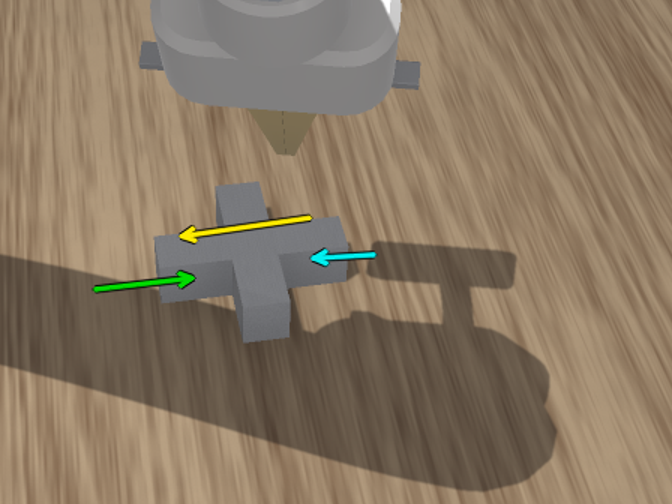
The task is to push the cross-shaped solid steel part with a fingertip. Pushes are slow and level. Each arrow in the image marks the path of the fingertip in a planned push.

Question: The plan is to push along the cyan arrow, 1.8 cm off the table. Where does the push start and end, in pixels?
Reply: From (373, 254) to (313, 258)

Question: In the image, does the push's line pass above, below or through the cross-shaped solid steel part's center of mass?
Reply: Through it

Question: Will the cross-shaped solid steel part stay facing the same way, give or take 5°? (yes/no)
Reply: yes
